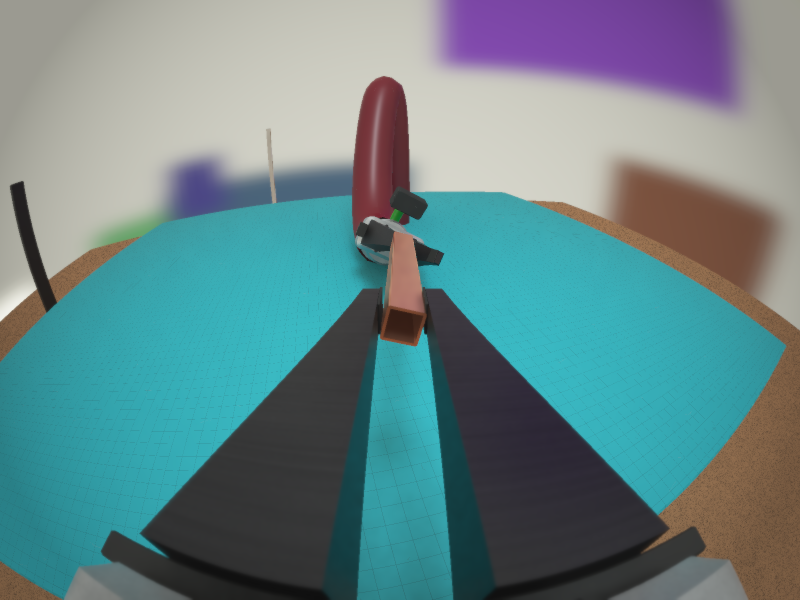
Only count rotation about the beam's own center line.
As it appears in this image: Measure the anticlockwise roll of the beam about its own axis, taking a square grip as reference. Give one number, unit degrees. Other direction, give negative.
-14
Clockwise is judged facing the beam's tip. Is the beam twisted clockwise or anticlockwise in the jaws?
Anticlockwise
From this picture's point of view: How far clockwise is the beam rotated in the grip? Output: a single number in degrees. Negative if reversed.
+14
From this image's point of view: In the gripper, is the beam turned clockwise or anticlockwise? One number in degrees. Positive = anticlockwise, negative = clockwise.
-14
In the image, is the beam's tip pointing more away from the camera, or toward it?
Away
